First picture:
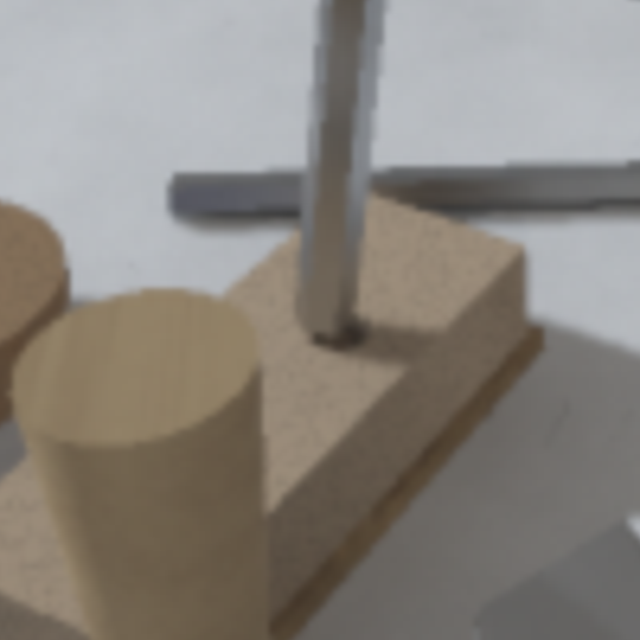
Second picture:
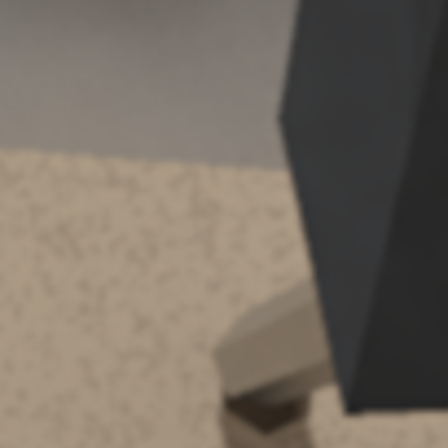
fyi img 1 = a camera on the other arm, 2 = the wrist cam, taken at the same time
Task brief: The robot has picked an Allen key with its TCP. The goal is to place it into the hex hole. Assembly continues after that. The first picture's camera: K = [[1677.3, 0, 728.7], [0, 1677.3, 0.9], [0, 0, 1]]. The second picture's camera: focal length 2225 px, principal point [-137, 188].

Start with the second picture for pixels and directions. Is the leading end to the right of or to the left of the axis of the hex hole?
Left
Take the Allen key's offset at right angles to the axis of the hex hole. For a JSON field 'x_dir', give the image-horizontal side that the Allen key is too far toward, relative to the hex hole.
left
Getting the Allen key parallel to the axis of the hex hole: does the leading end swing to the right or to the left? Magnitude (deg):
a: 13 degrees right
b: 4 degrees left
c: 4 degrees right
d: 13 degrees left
c
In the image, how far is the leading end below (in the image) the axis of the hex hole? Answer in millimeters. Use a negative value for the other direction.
-1.4
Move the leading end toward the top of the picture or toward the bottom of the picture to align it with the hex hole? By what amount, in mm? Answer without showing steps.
1.4 mm down
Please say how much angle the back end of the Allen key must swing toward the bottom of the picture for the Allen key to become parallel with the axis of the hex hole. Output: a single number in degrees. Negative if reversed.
-8
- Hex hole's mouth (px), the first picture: [341, 331]
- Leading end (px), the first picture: [324, 320]
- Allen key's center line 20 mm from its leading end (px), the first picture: [336, 186]
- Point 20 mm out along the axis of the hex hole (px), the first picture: [328, 198]
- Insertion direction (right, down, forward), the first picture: [-0.03, 0.88, 0.48]
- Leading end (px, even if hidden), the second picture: [255, 360]
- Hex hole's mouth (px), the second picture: [267, 385]
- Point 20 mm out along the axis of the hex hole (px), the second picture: [307, 324]
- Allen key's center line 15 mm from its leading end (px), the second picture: [298, 341]
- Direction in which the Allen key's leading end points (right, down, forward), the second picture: [-0.03, 0.17, 0.99]
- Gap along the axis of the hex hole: 2.3 mm
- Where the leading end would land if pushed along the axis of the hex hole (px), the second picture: [251, 367]
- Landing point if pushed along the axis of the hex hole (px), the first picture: [325, 334]
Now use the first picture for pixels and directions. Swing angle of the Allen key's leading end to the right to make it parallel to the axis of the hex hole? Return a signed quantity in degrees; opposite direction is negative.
8
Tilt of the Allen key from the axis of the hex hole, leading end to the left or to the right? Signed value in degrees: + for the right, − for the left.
-8
